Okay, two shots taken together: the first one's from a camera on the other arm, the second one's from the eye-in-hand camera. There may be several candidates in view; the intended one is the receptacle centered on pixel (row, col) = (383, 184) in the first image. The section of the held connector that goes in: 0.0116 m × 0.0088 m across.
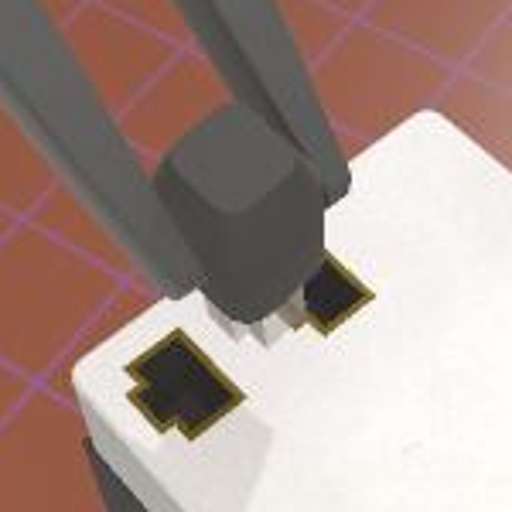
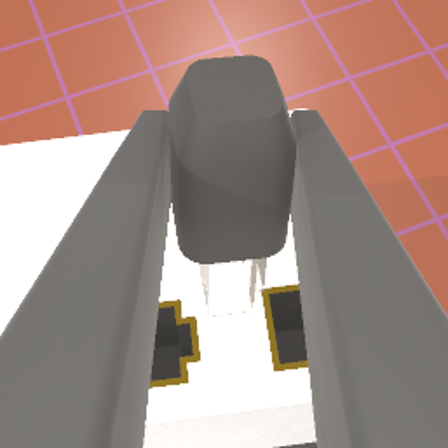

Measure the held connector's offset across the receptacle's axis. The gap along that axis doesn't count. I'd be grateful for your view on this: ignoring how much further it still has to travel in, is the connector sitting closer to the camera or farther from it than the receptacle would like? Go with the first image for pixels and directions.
farther
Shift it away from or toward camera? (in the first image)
Toward
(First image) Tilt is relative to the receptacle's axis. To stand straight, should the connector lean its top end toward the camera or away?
away
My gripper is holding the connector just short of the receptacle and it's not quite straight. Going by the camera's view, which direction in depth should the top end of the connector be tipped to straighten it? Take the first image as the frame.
Away from the camera
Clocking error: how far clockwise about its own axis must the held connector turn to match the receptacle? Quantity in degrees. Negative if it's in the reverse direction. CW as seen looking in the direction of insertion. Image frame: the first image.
2.3
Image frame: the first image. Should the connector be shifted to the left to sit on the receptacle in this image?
Yes
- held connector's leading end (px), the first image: (254, 301)
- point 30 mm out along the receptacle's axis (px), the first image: (156, 257)
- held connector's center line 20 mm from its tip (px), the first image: (244, 234)
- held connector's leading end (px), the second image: (224, 283)
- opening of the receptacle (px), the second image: (296, 325)
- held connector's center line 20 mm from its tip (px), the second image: (228, 194)
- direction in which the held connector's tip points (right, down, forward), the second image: [-0.03, 0.67, 0.74]
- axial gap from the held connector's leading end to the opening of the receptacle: 11.9 mm
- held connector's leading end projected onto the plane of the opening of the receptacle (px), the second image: (227, 317)
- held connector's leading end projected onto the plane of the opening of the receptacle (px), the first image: (261, 348)
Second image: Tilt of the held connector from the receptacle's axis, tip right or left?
left
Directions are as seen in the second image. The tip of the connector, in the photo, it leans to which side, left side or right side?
left
